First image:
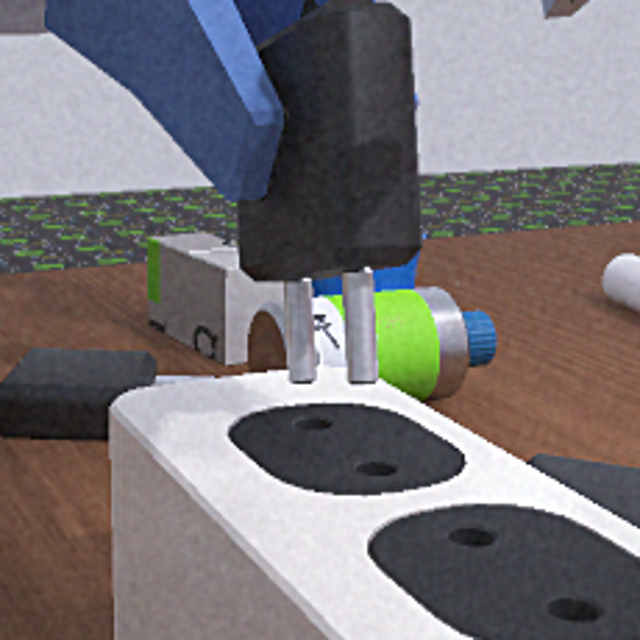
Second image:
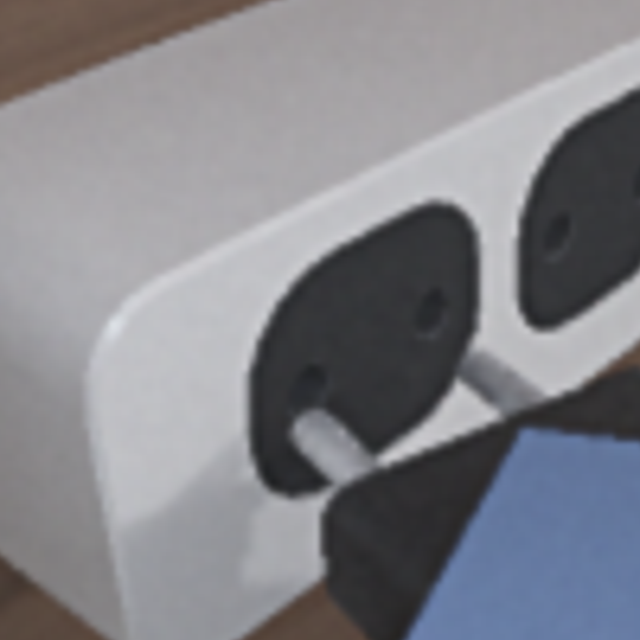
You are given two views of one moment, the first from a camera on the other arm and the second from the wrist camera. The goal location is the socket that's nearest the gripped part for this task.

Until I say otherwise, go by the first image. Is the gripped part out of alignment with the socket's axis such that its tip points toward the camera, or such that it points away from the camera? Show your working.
If it were straight, the gripped part would be seen about 72° from end-on
It's seen about 88° from end-on
Its back end leans 88 - 72 = 16° away from the camera, so its tip points toward the camera
So: Toward
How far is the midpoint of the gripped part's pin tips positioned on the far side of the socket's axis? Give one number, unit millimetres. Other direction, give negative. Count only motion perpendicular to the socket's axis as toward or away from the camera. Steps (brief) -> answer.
The first image: tip at [331, 383], socket at [343, 443]
The second image: tip at [393, 396], socket at [373, 351]
Let g be the gap along the axis, d the offset away from the first image's camera, and s the offset to the right in the first image
s ≈ -2.0 mm
In the first image it looks 8.5 mm out along the axis: 0.93 g + 0.36 d = 8.5
In the second image it looks 3.7 mm out along the axis: 0.82 g - 0.56 d - 0.15 s = 3.7
Solving: g = 7.3 mm, d = 4.7 mm
So: 4.7
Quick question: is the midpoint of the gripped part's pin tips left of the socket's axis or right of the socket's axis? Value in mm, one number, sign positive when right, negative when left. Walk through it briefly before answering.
Tip at [331, 383], socket at [343, 443]
Gap along the axis ≈ 7.4 mm
Pushed straight in, it lands at [329, 431]
Its miss has a component of 14.0 px left
Scale that way ≈ 6.95 px/mm
Offset = 14.0 / 6.95 = 2.0 mm
So: -2.0
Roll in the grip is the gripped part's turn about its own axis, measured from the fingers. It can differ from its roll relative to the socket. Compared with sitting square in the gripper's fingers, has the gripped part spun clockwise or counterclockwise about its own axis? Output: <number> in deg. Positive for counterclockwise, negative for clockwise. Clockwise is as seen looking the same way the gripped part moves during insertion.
1
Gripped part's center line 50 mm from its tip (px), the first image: [313, 38]
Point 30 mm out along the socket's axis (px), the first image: [350, 235]
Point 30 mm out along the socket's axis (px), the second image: [609, 466]
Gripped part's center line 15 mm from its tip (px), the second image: [478, 468]
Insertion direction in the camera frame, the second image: [-0.81, -0.35, 0.48]
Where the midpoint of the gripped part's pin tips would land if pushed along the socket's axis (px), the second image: [340, 368]
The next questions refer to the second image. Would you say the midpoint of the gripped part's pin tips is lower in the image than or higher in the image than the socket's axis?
Lower
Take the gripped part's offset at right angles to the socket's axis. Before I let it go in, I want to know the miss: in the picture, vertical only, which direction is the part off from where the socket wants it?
Down
